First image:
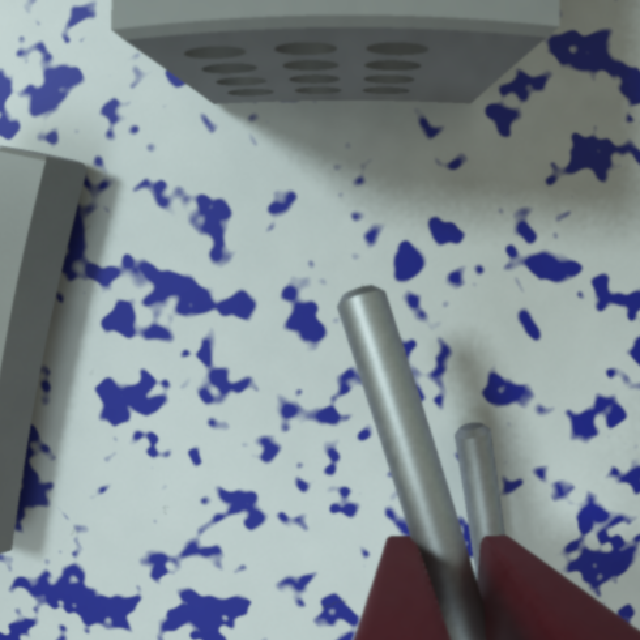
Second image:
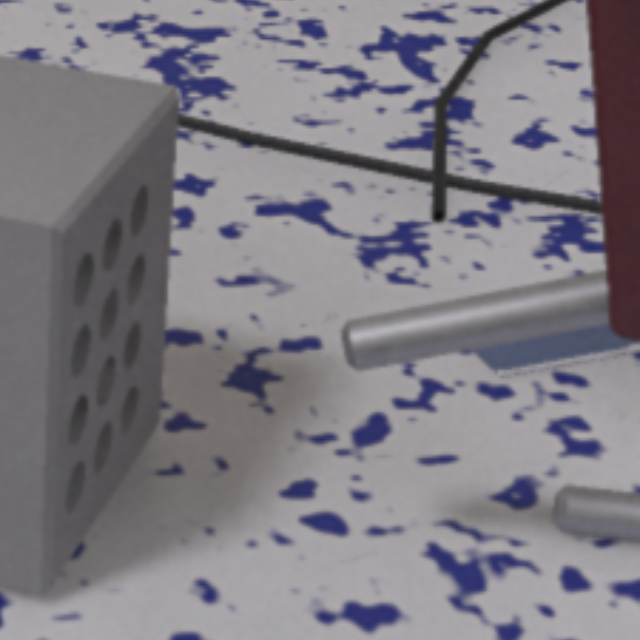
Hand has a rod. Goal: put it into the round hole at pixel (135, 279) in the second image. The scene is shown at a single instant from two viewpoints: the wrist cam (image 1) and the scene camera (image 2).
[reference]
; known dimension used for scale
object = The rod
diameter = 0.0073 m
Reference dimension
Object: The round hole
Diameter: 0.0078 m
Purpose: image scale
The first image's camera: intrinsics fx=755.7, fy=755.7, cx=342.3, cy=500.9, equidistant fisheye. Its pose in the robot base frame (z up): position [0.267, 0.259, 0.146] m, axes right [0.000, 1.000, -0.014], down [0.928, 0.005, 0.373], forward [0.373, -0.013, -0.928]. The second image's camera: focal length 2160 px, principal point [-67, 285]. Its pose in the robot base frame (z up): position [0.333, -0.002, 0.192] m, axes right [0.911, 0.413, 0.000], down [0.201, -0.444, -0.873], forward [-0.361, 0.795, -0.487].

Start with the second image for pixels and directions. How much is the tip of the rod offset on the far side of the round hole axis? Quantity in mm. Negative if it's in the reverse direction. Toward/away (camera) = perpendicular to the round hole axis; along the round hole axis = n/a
-4

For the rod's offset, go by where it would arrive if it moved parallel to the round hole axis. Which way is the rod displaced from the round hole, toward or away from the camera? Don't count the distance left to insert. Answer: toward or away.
toward

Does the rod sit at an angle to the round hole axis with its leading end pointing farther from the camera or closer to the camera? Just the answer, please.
Closer

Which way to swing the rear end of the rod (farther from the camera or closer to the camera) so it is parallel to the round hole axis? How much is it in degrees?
Closer, 7.9°

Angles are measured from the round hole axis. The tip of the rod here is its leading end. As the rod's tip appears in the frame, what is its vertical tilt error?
Tip tilted down

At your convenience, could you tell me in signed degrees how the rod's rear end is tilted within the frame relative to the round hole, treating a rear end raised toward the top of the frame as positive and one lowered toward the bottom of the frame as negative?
+23.4°
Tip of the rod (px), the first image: [358, 290]
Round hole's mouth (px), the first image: [392, 65]
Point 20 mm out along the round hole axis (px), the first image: [392, 203]
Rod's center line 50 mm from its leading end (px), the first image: [462, 618]
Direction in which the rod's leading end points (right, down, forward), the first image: [-0.31, -0.95, -0.08]
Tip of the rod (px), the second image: [343, 347]
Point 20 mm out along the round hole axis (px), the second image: [267, 307]
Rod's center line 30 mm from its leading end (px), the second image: [561, 305]
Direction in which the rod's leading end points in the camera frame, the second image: [-0.96, 0.20, 0.22]
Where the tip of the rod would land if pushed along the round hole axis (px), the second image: [124, 300]
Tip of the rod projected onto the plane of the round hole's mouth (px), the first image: [358, 66]

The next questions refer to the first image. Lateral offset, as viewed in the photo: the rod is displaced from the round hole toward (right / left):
Left

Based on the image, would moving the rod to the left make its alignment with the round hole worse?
Yes
